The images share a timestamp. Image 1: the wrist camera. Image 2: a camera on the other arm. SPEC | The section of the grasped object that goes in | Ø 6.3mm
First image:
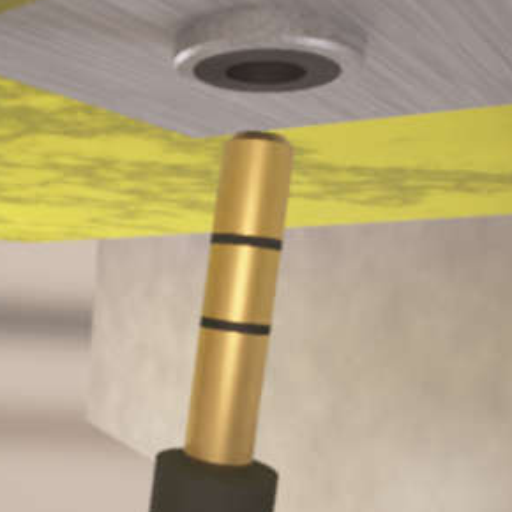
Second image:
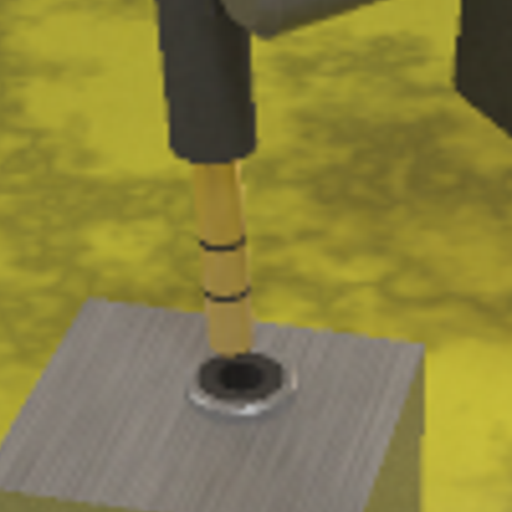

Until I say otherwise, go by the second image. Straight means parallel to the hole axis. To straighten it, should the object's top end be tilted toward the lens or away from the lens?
Toward the lens, 3 degrees.
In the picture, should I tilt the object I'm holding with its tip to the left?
Yes
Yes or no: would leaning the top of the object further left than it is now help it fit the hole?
no
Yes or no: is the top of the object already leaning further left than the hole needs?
yes
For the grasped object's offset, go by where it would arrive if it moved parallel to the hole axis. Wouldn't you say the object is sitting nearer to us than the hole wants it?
Yes
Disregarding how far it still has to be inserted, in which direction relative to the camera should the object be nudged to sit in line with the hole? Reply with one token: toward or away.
away
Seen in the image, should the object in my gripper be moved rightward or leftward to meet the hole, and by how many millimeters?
Rightward, 1 mm
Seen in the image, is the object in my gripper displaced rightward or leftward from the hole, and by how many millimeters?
Leftward, 1 mm
